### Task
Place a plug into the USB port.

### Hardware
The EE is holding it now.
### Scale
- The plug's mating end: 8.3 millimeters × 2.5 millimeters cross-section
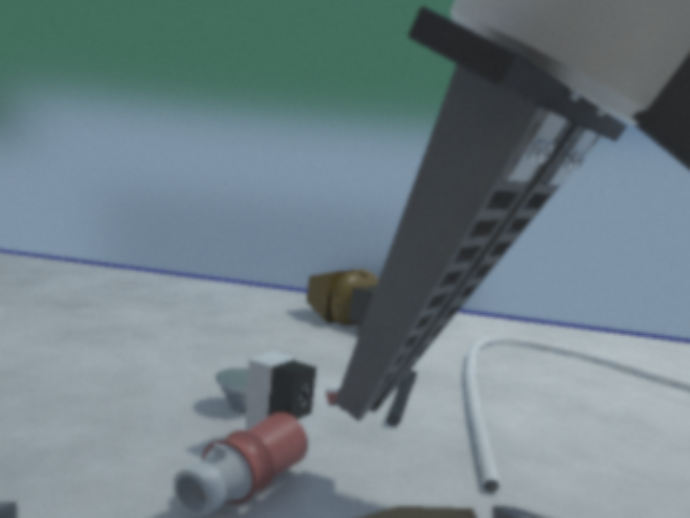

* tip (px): (327,397)
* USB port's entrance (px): (303,394)
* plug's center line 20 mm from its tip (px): (369,399)
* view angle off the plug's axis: 57°
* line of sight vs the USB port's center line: 59°
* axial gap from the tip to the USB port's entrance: 11.8 mm
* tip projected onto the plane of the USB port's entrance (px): (304,390)
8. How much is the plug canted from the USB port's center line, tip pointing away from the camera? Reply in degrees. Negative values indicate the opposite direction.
5
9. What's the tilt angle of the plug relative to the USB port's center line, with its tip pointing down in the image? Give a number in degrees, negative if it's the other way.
13
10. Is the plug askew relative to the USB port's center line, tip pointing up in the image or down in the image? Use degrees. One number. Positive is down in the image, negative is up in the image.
13
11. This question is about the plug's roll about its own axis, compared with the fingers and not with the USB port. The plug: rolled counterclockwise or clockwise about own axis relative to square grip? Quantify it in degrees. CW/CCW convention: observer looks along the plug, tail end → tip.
Can't tell exactly from this view: somewhere between 30° clockwise and 20° counterclockwise. A closer look or another angle would help.
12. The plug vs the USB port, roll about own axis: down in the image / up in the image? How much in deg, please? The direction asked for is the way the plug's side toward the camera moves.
Unclear from this view: probably between 13° up and 37° down. I'd look again from closer, or from another side.
